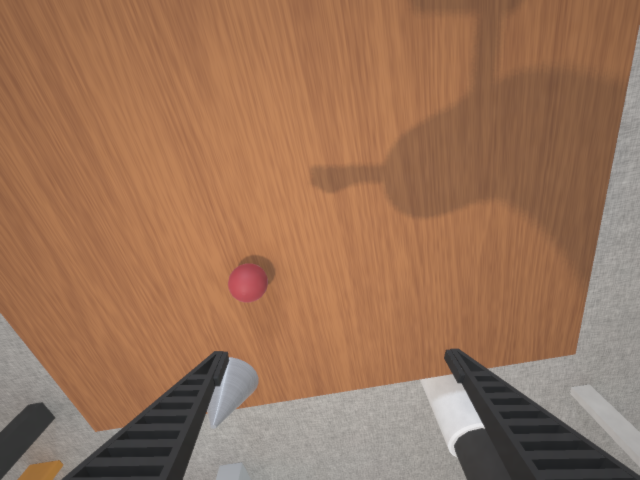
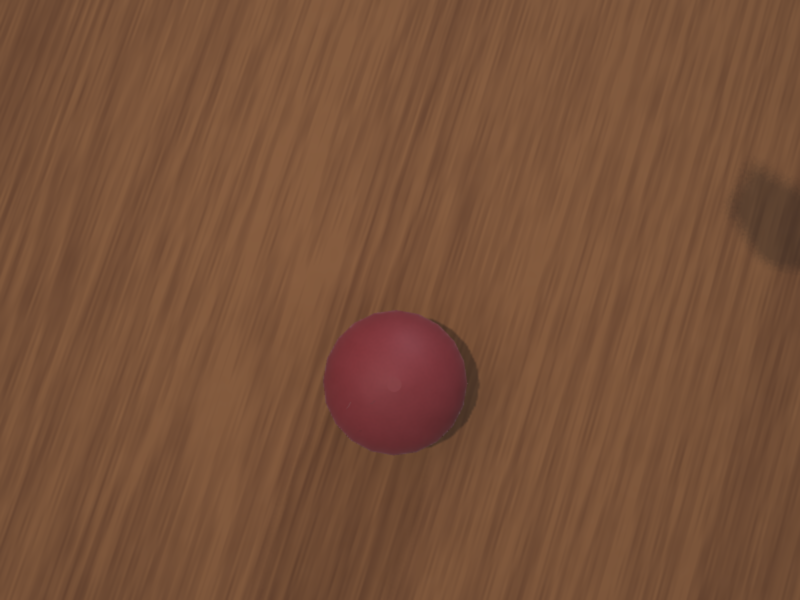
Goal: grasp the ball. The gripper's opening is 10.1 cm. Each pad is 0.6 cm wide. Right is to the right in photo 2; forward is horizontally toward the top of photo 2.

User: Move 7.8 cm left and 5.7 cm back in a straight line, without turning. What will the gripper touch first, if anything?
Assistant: Nothing
